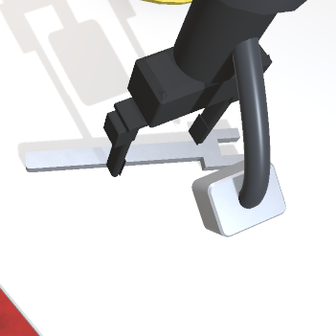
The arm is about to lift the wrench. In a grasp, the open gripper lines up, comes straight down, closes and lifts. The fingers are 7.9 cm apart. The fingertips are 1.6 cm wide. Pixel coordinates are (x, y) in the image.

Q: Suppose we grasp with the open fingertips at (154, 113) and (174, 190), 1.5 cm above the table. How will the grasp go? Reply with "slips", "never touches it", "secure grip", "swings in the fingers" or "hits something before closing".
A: never touches it
